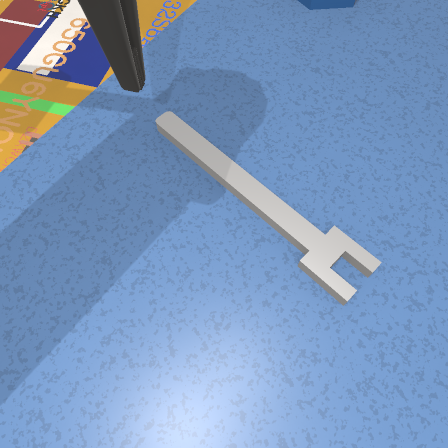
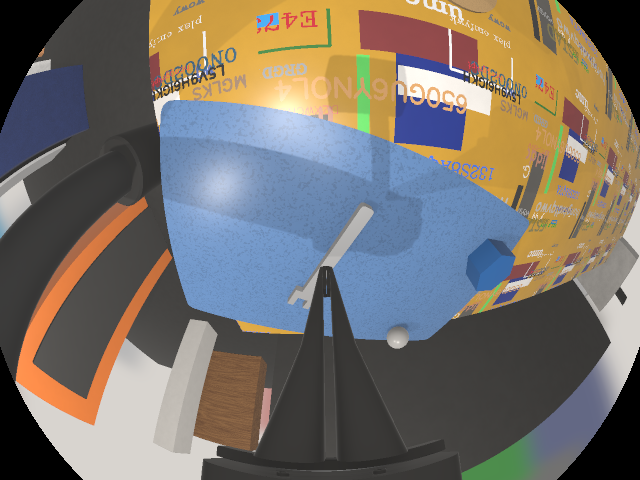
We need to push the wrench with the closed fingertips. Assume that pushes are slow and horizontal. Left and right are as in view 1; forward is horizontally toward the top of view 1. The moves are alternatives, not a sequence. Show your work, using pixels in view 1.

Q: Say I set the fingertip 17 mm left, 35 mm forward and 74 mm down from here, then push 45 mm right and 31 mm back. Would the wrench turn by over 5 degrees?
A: Center of mass: (259, 199)
Path: (139, 131) to (200, 166)
The line of the push goes through the center of mass.
That leaves almost no lever to turn it.
Answer: No.

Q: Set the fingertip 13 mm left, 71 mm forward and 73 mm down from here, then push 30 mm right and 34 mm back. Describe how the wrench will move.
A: Center of mass: (259, 199)
Path: (149, 95) to (185, 129)
Looking along the push, its line passes 1 mm left of the center of mass.
That leaves almost no lever to turn it.
Answer: It slides along with almost no turn.

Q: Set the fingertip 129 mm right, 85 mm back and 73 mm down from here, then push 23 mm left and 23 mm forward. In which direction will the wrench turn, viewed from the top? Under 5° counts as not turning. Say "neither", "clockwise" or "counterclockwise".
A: Center of mass: (259, 199)
Path: (371, 290) to (326, 253)
The line of the push goes through the center of mass.
That leaves almost no lever to turn it.
Answer: neither

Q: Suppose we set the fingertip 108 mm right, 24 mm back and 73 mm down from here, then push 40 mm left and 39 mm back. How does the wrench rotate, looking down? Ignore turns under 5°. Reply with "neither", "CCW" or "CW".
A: Center of mass: (259, 199)
Path: (321, 200) to (263, 256)
Looking along the push, its line passes 29 mm left of the center of mass.
Pushing on the left turns it clockwise.
Answer: CW

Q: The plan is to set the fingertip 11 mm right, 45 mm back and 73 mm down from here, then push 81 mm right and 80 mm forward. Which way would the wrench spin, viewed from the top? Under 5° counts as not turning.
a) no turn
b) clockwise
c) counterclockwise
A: Center of mass: (259, 199)
Path: (169, 229) to (289, 130)
Looking along the push, its line passes 24 mm left of the center of mass.
Pushing on the left turns it clockwise.
Answer: b

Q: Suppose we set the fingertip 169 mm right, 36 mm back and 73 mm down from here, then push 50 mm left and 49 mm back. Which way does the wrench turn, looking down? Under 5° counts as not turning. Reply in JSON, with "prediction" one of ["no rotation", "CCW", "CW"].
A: Center of mass: (259, 199)
Path: (420, 216) to (354, 291)
Looking along the push, its line passes 80 mm left of the center of mass.
Pushing on the left turns it clockwise.
Answer: {"prediction": "CW"}

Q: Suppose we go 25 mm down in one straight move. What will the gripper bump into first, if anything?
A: Path of the gripper's tip: (134, 85) to (144, 120)
Height above the table: 78 mm to 53 mm
Nothing is in the way.
Answer: Nothing

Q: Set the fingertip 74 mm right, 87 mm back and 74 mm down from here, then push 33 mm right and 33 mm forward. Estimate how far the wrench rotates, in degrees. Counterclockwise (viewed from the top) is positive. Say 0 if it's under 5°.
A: Center of mass: (259, 199)
Path: (274, 295) to (326, 243)
Looking along the push, its line passes 50 mm right of the center of mass.
Pushing on the right turns it counterclockwise.
Answer: 15
